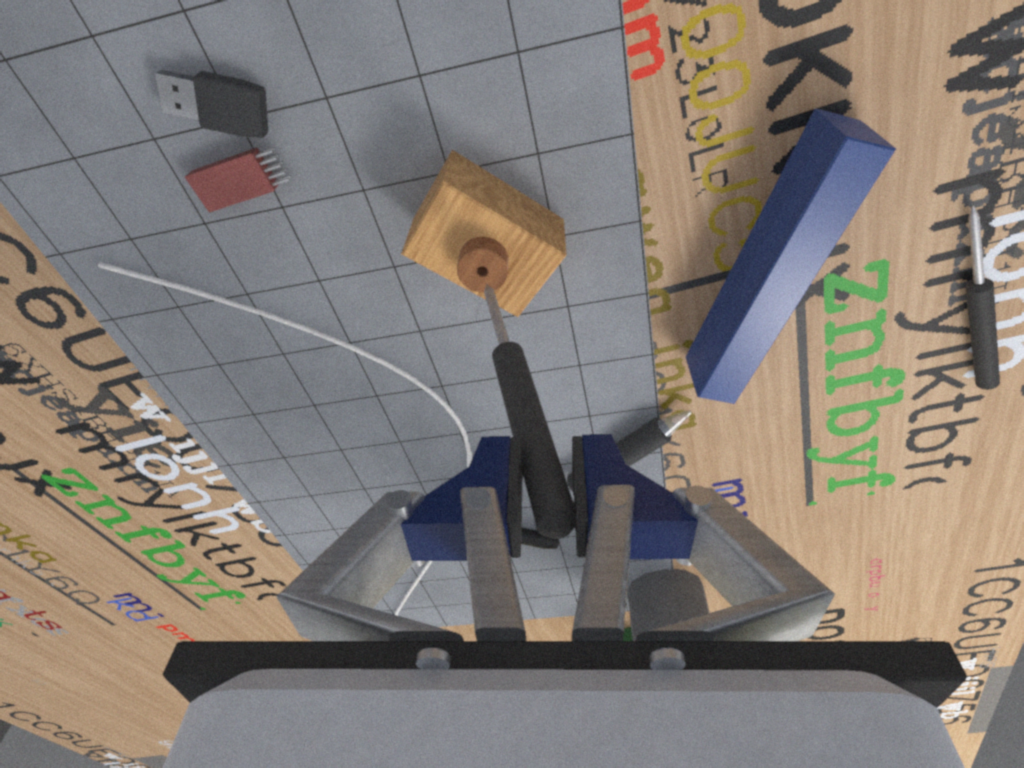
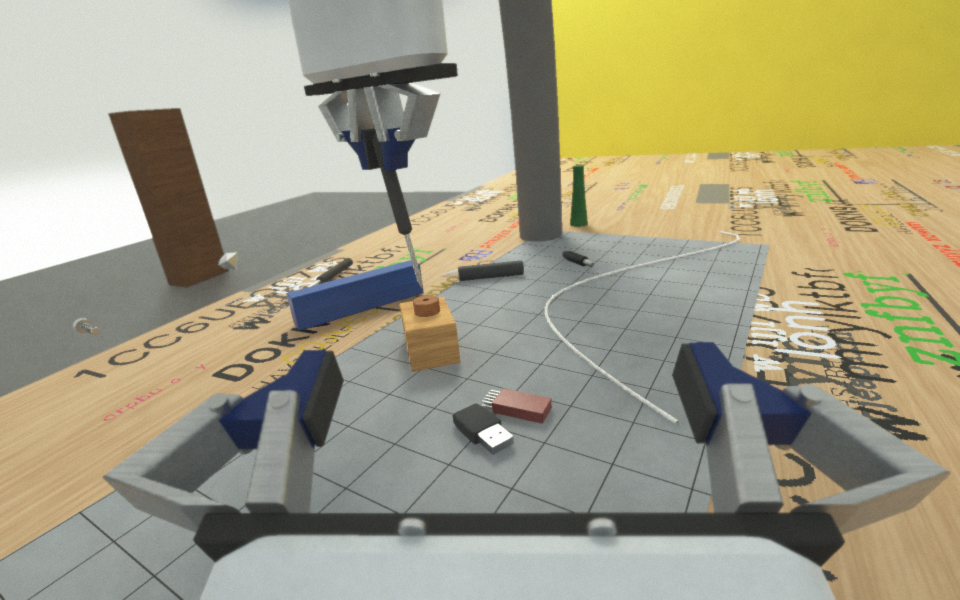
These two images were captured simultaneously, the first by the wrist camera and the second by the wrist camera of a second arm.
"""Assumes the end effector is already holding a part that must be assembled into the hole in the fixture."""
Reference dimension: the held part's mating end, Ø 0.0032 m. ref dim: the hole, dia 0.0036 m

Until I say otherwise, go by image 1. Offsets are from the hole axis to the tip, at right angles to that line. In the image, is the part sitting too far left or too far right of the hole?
Right
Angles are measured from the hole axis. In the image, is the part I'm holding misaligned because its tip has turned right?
No
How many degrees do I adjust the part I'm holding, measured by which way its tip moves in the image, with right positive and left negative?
12°
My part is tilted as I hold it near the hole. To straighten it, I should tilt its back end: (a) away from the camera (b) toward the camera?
a
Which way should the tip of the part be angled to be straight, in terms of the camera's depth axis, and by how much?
Toward the camera, 2°
